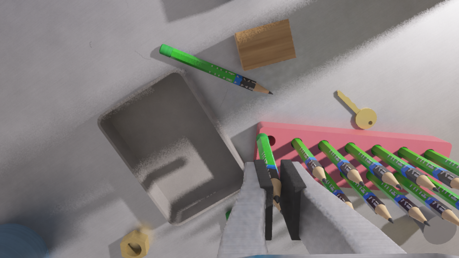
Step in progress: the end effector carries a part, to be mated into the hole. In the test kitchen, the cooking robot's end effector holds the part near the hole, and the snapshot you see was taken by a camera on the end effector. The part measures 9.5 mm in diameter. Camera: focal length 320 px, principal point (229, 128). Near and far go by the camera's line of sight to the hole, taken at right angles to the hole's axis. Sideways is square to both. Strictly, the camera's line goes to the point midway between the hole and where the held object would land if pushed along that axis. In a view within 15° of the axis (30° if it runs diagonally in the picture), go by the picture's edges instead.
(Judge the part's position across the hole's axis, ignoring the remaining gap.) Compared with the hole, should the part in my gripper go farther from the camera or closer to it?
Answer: It should go farther from the camera.
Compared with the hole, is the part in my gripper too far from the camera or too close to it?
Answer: It's too close to the camera.
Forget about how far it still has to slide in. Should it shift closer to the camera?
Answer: No
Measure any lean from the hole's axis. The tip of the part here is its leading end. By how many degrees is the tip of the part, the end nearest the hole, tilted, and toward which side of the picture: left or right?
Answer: 2° to the right
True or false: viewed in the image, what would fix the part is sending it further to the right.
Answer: True
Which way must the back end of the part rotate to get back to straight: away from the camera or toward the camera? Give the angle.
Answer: Away from the camera, 2°
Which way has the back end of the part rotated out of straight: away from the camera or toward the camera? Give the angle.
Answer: Toward the camera, 2°
